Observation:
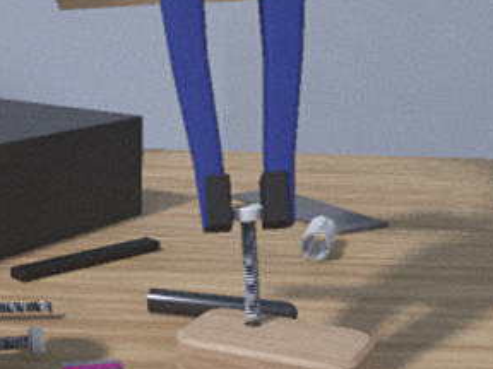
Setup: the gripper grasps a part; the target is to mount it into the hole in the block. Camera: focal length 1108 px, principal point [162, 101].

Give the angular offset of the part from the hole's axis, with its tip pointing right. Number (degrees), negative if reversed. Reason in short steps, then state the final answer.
Tip at [253, 316]
30 mm back along its center line: [248, 234]
If it were straight, that would be at [255, 236]
The difference has a component of 7.3 px left
At about 2.8 px/mm, that's 7.3 / 2.8 = 2.6 mm
Its upper end leans asin(2.6 / 30) = 5° that way, so its tip points right
Final answer: 5
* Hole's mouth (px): [252, 324]
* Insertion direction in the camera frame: [-0.02, 0.99, 0.14]
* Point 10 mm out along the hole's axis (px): [253, 297]
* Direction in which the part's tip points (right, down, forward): [0.06, 1.00, 0.03]
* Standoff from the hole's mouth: 2.4 mm
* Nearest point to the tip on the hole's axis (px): [253, 317]
